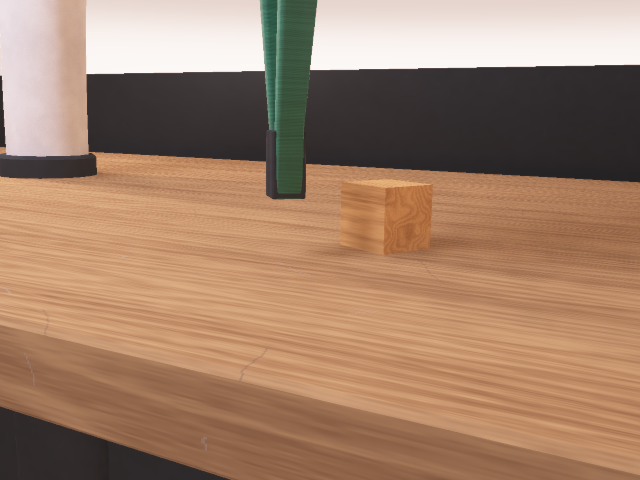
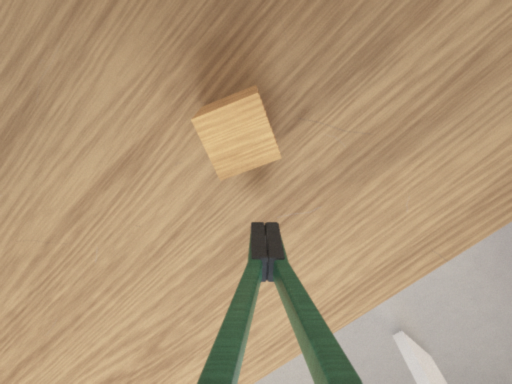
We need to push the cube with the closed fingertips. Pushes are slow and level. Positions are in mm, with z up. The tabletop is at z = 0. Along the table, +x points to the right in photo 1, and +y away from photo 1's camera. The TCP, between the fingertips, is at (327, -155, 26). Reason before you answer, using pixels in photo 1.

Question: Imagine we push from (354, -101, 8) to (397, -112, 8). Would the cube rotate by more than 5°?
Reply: Center of mass: (385, 215)
Path: (342, 221) to (428, 226)
Looking along the push, its line passes 21 mm left of the center of mass.
Pushing on the left turns it clockwise.
Answer: Yes
